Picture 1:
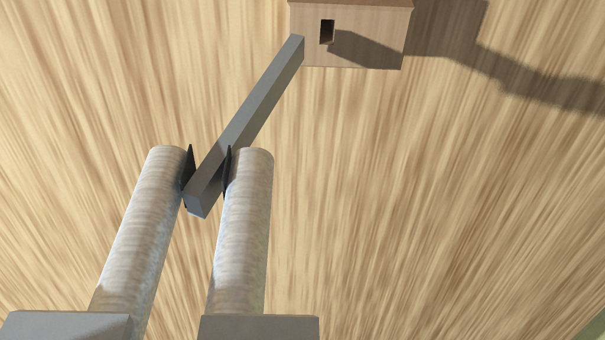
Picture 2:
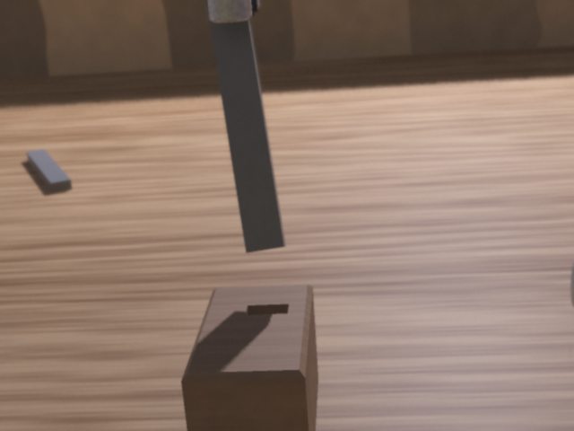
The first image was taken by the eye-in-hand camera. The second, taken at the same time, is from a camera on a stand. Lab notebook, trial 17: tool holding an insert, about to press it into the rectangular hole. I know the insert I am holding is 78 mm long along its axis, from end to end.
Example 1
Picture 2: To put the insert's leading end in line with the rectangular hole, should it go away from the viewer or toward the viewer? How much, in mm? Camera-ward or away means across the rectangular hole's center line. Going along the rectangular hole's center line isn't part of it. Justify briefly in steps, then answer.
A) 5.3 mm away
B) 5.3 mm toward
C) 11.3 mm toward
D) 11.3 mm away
Picture 2: tip at [266, 249], rectangular hole at [267, 309]
Picture 1: tip at [297, 46], rectangular hole at [327, 32]
Let g be the gap along the axis, d the offset away from picture 2's camera, and s the offset to the right in picture 2
s ≈ 0.9 mm
In picture 2 it looks 15.3 mm out along the axis: 0.91 g + 0.42 d = 15.3
In picture 1 it looks -11.3 mm across the axis (right is positive): -1.0 d + 0.05 s = -11.3
Solving: g = 11.6 mm, d = 11.3 mm
Answer: C
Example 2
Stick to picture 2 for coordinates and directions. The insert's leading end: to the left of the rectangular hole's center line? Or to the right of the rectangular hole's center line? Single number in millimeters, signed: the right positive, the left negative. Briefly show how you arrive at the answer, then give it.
Tip at [266, 249], rectangular hole at [267, 309]
Gap along the axis ≈ 11.6 mm
Pushed straight in, it lands at [269, 290]
Its miss has a component of 3.7 px to the right
Scale that way ≈ 3.89 px/mm
Offset = 3.7 / 3.89 = 1.0 mm
Answer: 1.0
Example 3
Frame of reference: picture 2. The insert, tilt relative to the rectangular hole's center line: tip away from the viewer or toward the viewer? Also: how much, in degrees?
toward, 21 degrees
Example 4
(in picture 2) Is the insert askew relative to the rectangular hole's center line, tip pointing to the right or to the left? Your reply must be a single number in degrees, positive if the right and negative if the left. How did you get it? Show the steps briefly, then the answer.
Tip at [266, 249]
50 mm back along its center line: [236, 60]
If it were straight, that would be at [250, 55]
The difference has a component of 15.3 px to the left
At about 3.99 px/mm, that's 15.3 / 3.99 = 3.8 mm
Its back end leans asin(3.8 / 50) = 4° that way, so its tip points to the right
Answer: 4
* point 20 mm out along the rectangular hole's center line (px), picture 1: [329, 57]
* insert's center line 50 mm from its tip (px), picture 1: [239, 135]
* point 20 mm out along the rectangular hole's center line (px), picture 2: [261, 234]
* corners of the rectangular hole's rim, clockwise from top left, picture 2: [247, 305], [289, 303], [287, 313], [245, 315]
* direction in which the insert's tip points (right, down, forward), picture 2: [0.16, 0.99, -0.03]
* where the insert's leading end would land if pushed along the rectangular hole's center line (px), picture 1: [298, 32]
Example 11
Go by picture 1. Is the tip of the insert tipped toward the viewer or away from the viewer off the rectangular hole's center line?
toward
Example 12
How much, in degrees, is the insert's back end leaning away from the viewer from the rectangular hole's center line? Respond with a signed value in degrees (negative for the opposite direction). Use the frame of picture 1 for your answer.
5
